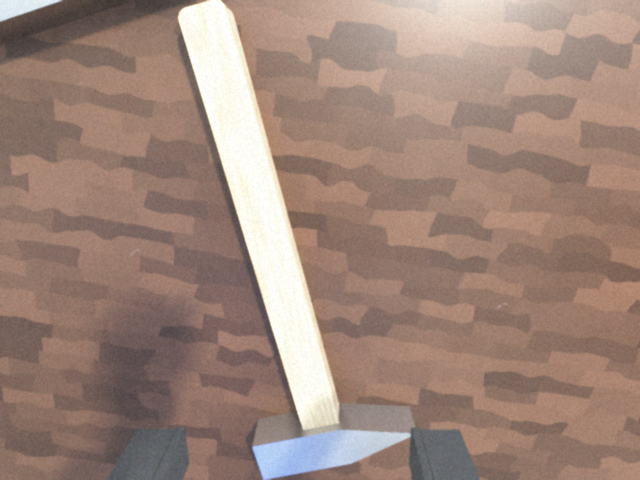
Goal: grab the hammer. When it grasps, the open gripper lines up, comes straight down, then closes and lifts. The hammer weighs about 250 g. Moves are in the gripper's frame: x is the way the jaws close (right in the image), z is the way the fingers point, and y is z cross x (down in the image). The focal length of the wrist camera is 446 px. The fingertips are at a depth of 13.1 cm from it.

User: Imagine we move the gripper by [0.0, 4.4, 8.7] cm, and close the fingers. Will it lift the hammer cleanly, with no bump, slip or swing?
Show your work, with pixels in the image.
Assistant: Open fingertips: [247, 393] and [375, 393]
Their height above the table: 0.9 cm
Way in: clear.
The fingers overlap it by 0.6 cm from their tips.
Width at the pads: 2.1 cm
Once gripped, the pads press on it head-on.
Weight: about 250 g
Center of mass: [314, 412], 1.1 cm horizontally from the middle of where it's gripped
The pads can hold that.
Answer: Yes.

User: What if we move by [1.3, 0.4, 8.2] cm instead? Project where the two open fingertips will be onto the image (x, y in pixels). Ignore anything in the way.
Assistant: [267, 326] and [406, 325]

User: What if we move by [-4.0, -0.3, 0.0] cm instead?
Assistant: [53, 437] and [273, 437]

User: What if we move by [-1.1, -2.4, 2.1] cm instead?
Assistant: [166, 335] and [366, 335]

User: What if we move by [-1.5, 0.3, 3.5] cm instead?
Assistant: [177, 383] and [351, 383]

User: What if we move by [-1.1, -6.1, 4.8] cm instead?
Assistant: [182, 206] and [363, 204]
